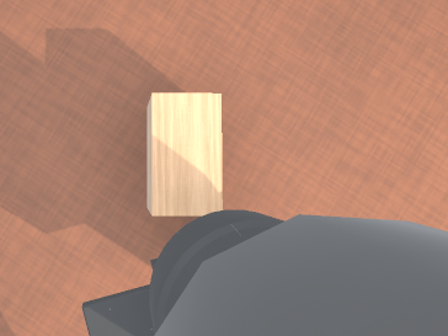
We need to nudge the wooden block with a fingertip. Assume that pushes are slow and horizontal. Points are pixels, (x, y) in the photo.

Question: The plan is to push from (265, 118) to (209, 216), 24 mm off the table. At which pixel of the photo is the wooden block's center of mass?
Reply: (180, 155)

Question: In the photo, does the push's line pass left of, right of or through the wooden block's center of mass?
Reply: Right of it

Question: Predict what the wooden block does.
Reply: It slides, and turns clockwise by about 20° (seen from above).
